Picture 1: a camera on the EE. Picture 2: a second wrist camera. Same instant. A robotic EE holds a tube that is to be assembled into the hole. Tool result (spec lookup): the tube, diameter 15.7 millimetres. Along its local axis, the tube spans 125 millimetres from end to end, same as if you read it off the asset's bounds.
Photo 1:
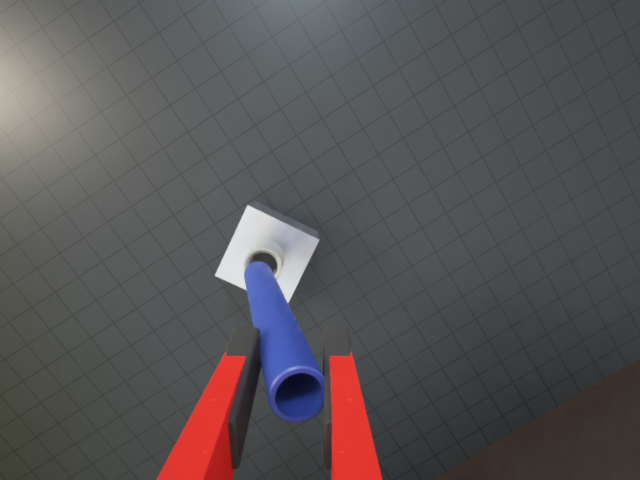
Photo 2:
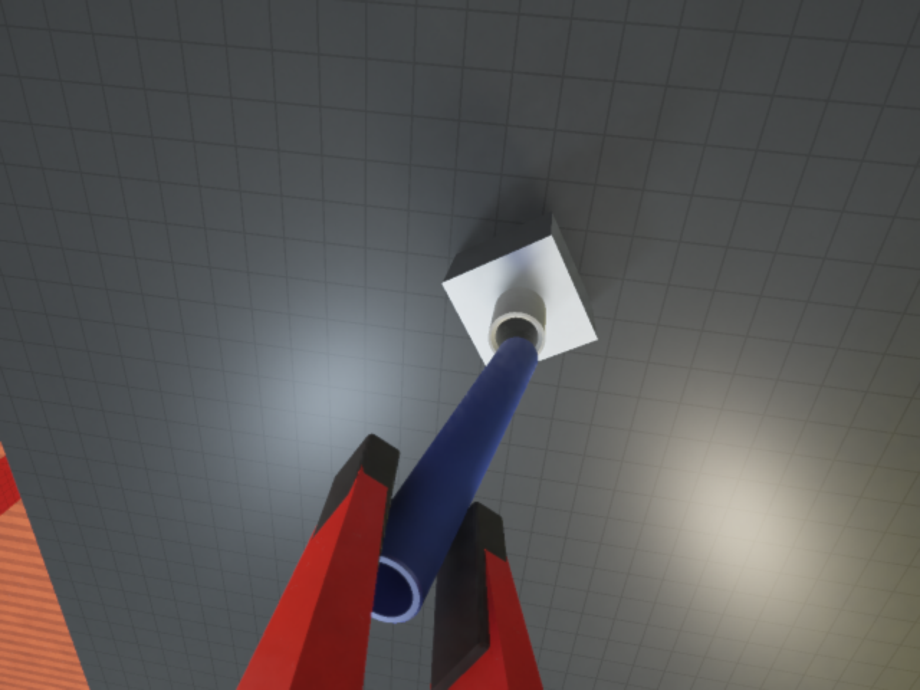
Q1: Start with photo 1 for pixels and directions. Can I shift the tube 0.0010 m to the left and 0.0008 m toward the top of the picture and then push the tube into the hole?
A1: Not yet. That move goes the wrong way. Tilt the tube's back end 11° to the left, pivoting on its leading end. Move the tube 0.0010 m to the right and 0.0008 m toward the top of the picture. Then push it straight in.
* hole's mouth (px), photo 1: x=262, y=267
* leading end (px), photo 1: x=258, y=275
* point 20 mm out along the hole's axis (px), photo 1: x=259, y=275
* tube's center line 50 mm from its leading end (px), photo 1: x=267, y=303
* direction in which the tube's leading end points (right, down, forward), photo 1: [-0.23, -0.16, 0.96]
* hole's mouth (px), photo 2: x=516, y=338
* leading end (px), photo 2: x=517, y=356
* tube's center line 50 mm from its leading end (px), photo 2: x=484, y=413
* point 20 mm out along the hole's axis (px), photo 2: x=513, y=362
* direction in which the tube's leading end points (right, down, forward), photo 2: [0.29, -0.32, 0.90]
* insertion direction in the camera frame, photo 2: [0.14, -0.44, 0.88]
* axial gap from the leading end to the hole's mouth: 0.0158 m
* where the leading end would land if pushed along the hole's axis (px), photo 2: x=519, y=338
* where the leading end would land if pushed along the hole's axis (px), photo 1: x=261, y=268
